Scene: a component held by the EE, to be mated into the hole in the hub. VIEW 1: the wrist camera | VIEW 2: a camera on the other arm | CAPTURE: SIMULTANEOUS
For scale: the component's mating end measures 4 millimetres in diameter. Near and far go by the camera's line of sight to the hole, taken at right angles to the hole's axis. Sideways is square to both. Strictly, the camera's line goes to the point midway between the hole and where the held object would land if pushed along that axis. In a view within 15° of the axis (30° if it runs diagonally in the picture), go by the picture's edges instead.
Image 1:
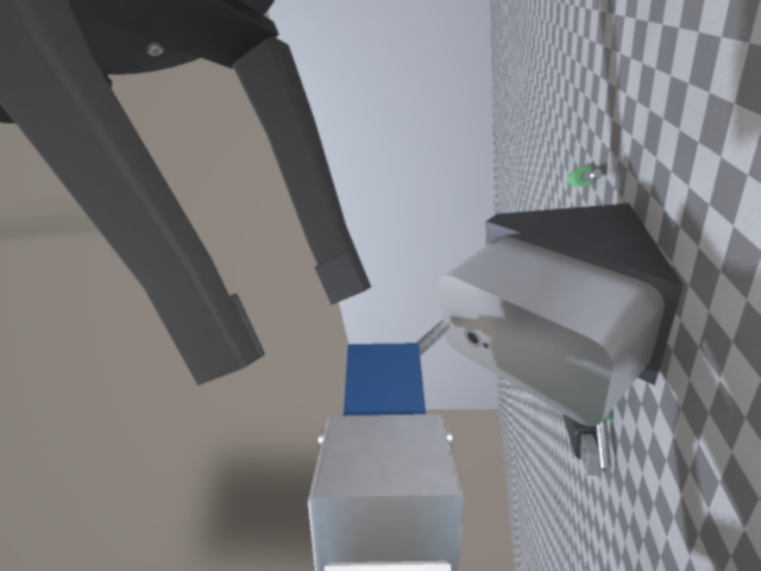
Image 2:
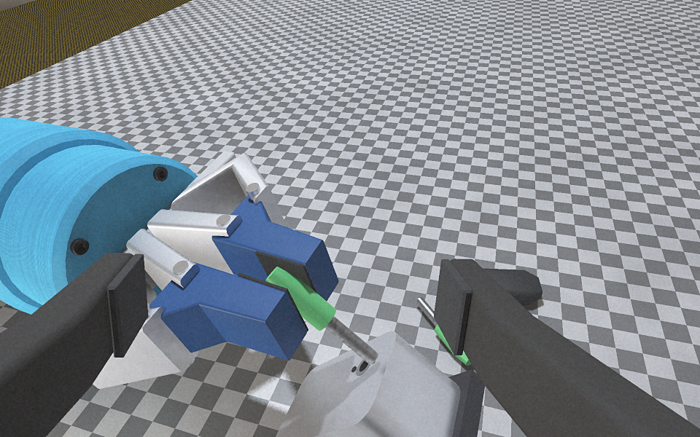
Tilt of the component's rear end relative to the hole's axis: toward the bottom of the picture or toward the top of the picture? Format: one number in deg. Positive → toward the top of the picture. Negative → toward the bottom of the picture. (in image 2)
1
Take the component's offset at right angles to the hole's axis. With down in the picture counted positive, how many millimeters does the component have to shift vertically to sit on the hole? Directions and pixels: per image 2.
3.2 mm
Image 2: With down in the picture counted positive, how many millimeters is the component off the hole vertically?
-3.2 mm
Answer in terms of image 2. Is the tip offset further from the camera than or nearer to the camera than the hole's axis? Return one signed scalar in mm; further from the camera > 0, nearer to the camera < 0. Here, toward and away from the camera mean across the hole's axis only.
-8.5
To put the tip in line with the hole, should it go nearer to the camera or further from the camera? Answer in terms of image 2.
Further
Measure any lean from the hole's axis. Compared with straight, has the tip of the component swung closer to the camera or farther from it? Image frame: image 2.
closer
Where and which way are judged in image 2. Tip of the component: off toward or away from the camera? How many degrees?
Toward, 2°
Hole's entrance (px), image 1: [472, 338]
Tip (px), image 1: [446, 324]
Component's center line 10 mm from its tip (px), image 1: [425, 342]
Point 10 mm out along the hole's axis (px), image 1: [451, 356]
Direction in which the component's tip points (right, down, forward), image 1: [0.71, -0.52, 0.47]
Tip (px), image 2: [375, 359]
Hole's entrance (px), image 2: [364, 365]
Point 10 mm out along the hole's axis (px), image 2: [339, 345]
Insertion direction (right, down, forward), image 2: [0.74, 0.65, 0.16]
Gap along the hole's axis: 2.0 mm
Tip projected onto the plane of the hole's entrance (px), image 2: [380, 364]
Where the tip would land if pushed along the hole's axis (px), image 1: [450, 321]
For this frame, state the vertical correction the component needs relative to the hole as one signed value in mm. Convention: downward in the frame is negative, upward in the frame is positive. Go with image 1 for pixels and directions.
-8.4 mm
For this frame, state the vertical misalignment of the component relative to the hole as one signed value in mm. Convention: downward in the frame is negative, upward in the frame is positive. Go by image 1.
+8.4 mm
